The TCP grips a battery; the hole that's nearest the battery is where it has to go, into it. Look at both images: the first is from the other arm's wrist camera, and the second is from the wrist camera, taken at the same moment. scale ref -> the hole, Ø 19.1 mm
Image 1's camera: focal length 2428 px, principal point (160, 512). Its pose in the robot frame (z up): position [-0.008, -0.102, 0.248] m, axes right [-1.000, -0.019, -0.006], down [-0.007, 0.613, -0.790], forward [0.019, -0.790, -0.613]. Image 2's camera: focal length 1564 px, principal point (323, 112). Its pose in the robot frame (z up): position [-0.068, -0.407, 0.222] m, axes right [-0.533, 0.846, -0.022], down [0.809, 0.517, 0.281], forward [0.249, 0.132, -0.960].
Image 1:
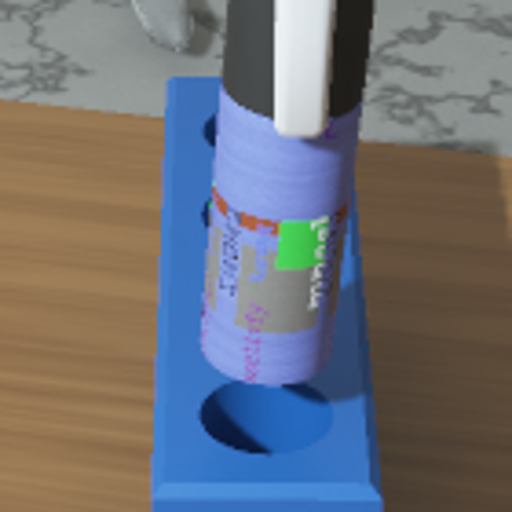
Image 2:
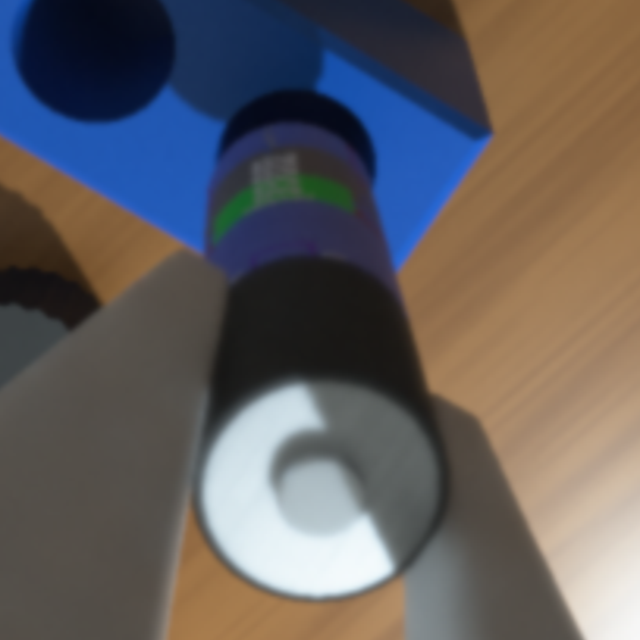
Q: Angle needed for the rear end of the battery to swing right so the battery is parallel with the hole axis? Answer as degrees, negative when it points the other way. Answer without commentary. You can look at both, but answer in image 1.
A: -4

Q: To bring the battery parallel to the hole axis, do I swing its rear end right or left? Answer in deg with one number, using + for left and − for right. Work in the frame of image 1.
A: 4

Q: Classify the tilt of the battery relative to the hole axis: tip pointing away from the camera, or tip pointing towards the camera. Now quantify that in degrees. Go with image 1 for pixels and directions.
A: away, 3°
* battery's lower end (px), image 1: (265, 346)
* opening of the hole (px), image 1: (266, 414)
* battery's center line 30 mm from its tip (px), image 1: (284, 163)
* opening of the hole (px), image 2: (295, 166)
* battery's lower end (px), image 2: (289, 201)
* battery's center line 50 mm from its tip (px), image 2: (311, 397)
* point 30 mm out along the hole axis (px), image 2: (283, 261)
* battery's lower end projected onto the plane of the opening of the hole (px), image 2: (293, 168)
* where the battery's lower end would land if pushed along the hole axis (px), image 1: (264, 414)

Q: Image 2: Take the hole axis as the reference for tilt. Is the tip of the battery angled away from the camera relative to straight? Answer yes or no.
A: yes

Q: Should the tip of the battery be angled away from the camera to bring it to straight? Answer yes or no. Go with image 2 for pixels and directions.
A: no
